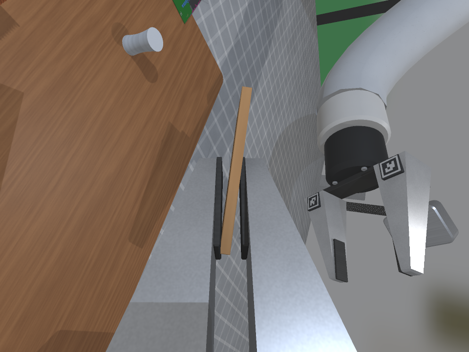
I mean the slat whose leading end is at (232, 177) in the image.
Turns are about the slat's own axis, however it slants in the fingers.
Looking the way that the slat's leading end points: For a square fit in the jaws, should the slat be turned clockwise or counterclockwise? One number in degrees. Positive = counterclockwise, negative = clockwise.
8

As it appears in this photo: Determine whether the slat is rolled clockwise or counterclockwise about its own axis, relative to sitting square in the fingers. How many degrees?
8 degrees clockwise

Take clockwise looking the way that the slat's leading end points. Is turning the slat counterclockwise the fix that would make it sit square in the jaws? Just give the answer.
Yes
